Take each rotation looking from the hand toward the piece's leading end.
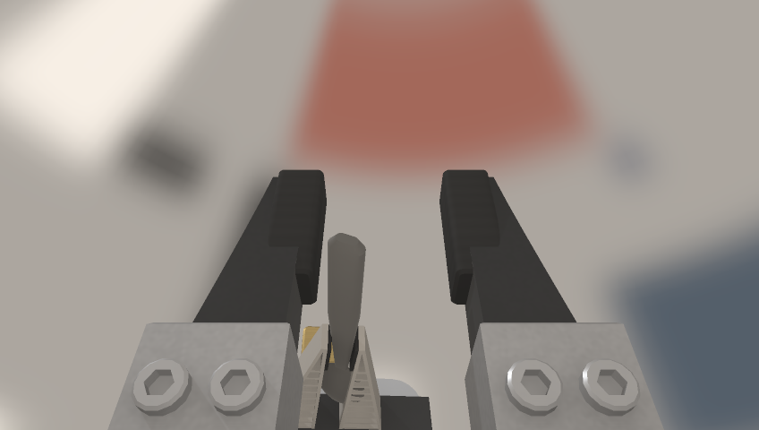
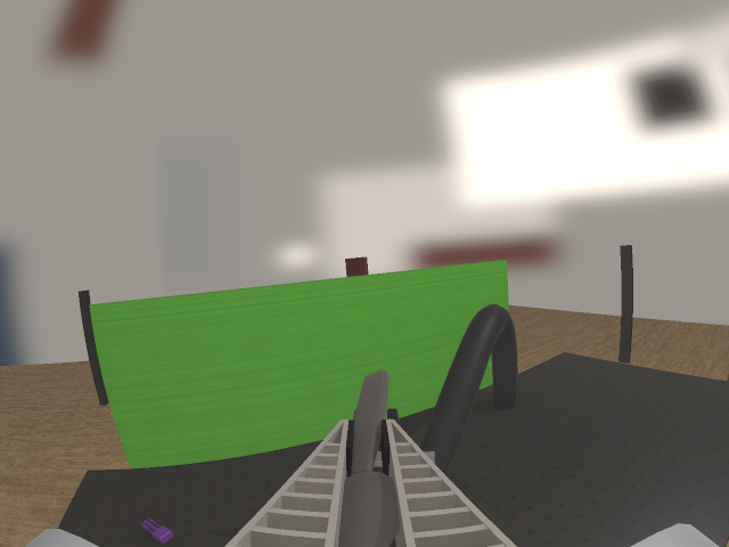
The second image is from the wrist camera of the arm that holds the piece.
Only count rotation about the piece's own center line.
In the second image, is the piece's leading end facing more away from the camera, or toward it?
Away
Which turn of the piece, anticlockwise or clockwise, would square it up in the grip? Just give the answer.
Clockwise
